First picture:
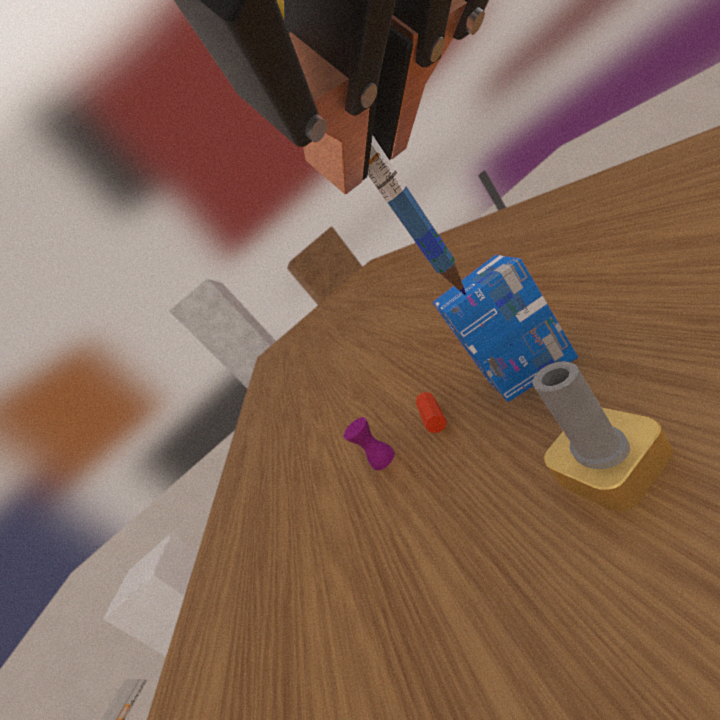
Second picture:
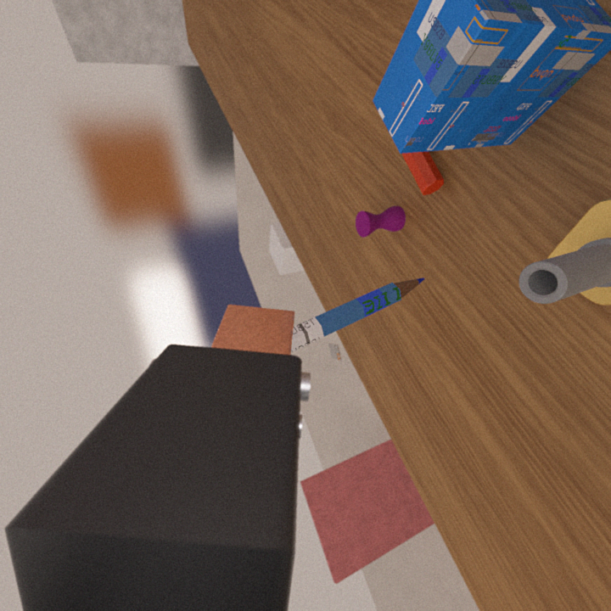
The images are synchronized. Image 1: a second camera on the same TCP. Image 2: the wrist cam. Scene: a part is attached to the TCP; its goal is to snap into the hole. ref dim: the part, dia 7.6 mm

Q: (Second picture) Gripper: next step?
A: Swing the part's back end 8° up in the image, pivoting on its leading end. Shift the part 13.1 mm down in the image and 9.9 mm toward the camera. Then slide it straight in.
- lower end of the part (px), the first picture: [465, 294]
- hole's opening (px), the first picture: [554, 375]
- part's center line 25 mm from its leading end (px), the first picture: [429, 241]
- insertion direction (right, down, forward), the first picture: [0.62, 0.73, 0.29]
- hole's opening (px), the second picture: [540, 283]
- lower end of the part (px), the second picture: [423, 278]
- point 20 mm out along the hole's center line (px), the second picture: [502, 295]
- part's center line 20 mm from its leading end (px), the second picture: [379, 299]
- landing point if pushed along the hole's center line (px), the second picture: [502, 258]
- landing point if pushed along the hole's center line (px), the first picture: [517, 372]
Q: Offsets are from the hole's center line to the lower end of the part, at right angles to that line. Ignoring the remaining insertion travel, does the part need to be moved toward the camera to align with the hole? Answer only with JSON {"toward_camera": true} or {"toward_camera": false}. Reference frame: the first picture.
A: {"toward_camera": true}
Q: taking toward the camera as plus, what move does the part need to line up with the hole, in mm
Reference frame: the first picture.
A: +12.8 mm
